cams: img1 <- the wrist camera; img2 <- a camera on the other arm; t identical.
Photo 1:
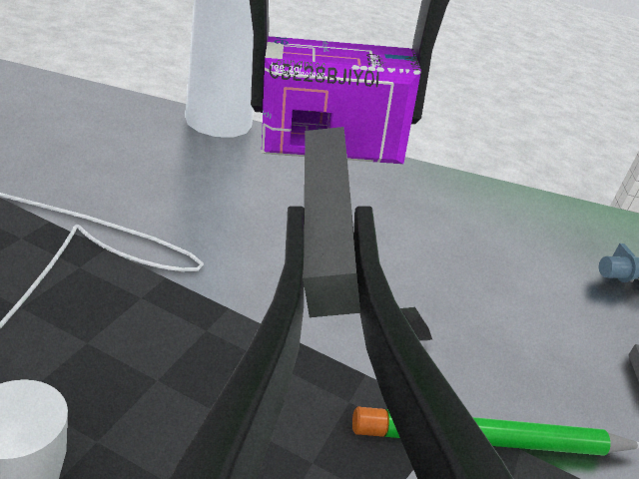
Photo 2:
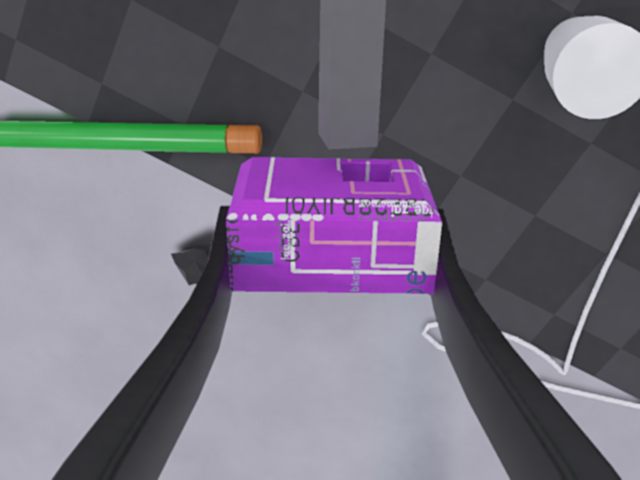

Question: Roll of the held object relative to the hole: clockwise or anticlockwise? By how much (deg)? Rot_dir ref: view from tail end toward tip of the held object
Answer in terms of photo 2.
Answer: 12° anticlockwise

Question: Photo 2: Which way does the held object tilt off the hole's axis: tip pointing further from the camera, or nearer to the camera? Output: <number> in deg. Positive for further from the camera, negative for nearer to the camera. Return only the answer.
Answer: 0

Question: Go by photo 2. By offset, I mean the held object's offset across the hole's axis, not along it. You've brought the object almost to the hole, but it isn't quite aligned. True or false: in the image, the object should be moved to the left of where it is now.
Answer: False

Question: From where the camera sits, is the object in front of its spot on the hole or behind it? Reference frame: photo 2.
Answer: behind

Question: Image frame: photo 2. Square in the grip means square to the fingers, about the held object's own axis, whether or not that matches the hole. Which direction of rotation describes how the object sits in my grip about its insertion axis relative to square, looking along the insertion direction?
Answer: Counterclockwise

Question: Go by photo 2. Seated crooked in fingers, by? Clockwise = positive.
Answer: -7°
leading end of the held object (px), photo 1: (326, 146)
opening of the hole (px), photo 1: (310, 129)
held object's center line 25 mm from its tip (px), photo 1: (328, 207)
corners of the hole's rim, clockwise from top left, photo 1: (292, 110), (331, 113), (327, 148), (289, 145)
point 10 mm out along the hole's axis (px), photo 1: (310, 150)
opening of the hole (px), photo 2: (366, 171)
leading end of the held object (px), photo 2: (347, 139)
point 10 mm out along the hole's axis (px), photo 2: (369, 116)
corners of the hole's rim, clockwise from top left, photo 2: (341, 161), (389, 162), (394, 181), (342, 180)
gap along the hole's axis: 5.5 mm
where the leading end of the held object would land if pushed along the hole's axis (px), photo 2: (345, 169)
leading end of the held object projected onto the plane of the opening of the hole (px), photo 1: (326, 134)
